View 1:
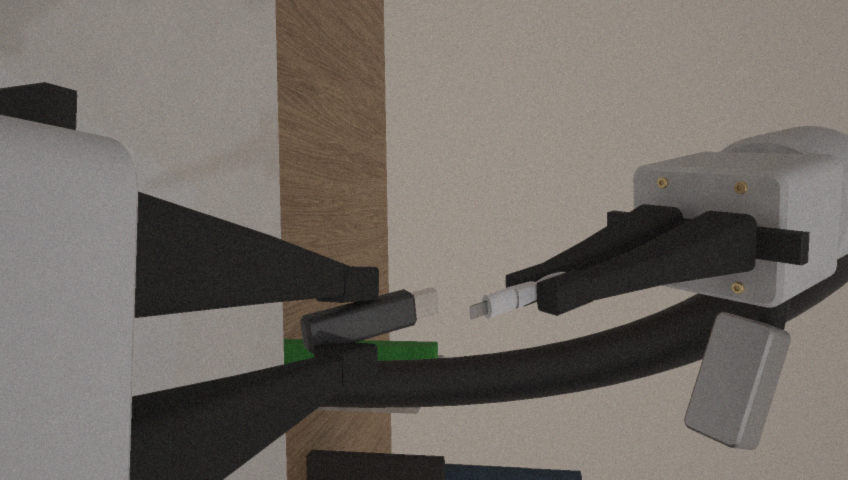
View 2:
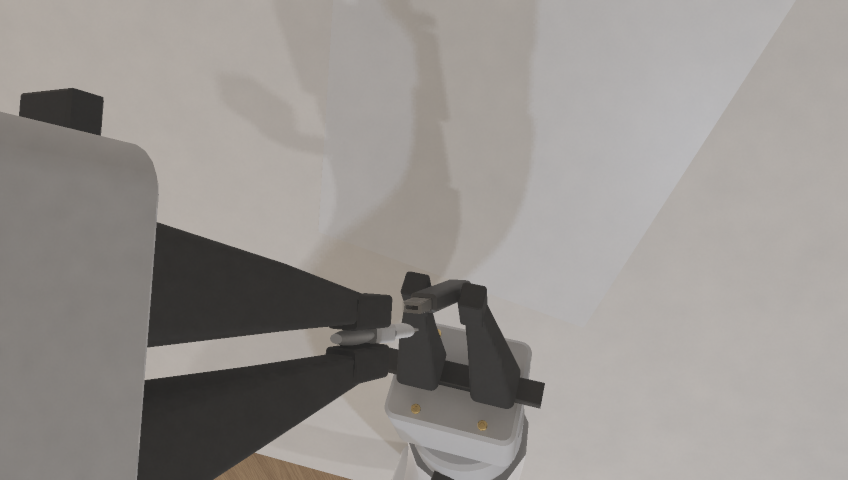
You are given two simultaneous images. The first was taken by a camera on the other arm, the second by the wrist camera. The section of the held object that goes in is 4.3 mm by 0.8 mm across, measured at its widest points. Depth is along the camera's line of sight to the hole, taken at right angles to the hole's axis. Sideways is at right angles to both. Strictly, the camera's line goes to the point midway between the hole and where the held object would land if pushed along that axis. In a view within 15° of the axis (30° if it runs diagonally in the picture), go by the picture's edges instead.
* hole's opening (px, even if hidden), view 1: (434, 300)
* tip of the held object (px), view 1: (470, 312)
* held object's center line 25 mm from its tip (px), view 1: (527, 292)
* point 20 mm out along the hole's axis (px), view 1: (490, 284)
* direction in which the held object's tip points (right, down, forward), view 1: [-0.79, 0.20, -0.58]
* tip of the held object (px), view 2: (413, 329)
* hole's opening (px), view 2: (411, 307)
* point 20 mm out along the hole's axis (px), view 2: (381, 319)
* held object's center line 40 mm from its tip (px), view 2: (346, 337)
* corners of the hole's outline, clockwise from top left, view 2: (405, 305), (418, 306), (418, 310), (405, 309)
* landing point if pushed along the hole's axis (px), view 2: (425, 323)
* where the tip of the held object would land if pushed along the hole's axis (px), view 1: (444, 320)
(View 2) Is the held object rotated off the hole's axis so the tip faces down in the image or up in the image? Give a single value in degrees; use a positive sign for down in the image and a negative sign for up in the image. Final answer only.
+8
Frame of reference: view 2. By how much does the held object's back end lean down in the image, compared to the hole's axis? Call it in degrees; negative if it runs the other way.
-8
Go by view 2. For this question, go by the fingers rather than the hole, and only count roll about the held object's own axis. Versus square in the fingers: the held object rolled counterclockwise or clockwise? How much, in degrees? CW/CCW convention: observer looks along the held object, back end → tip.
0°
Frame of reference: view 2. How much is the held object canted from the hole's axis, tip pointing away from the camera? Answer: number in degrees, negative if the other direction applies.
+5
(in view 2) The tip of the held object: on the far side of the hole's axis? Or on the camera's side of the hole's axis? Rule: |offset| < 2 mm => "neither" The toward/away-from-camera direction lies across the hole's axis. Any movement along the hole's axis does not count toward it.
camera's side
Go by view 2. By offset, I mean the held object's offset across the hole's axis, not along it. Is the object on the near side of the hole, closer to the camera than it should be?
Yes
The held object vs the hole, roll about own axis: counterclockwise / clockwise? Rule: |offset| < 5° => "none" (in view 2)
none
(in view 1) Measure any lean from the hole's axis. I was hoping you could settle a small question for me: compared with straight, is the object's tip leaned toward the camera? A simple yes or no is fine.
Yes
